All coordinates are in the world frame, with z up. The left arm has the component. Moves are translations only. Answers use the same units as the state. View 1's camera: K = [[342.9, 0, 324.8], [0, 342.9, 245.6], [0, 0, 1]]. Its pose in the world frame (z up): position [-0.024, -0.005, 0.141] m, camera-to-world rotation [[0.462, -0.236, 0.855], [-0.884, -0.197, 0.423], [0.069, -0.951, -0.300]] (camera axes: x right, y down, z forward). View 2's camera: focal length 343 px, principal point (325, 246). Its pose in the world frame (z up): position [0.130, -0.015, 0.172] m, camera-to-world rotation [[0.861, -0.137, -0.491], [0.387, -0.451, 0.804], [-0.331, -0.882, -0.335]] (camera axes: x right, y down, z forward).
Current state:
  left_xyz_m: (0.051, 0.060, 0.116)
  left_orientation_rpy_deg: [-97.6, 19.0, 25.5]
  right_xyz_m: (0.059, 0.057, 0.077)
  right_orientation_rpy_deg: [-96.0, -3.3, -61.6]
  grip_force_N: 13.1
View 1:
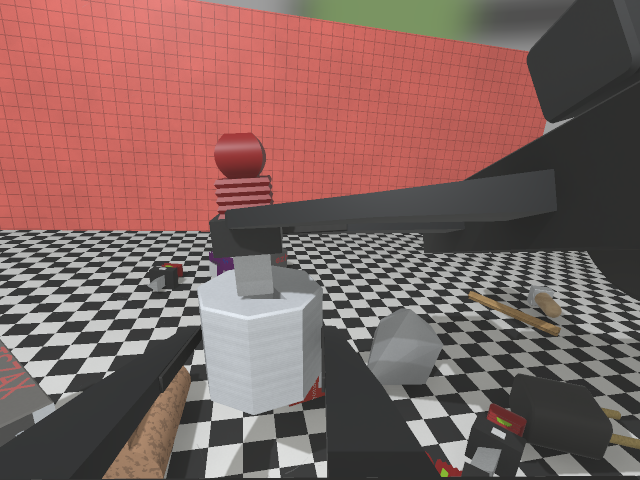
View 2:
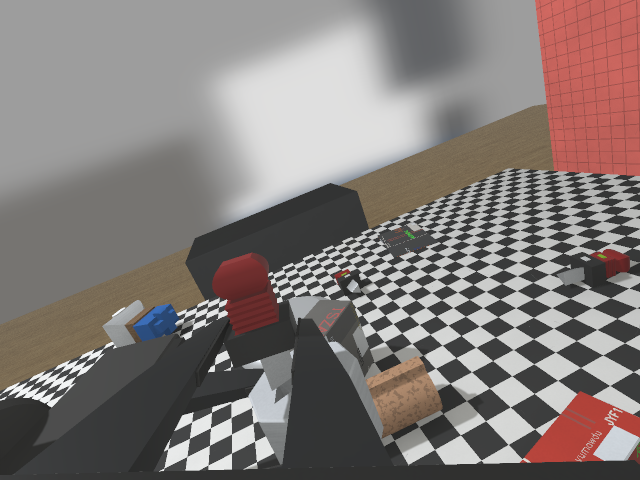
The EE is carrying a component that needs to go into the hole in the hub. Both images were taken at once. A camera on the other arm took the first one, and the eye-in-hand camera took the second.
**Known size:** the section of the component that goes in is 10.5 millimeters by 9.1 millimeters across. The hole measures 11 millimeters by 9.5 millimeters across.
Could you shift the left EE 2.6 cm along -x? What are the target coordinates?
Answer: (0.025, 0.060, 0.116)
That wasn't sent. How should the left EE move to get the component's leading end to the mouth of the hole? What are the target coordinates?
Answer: (0.054, 0.057, 0.115)
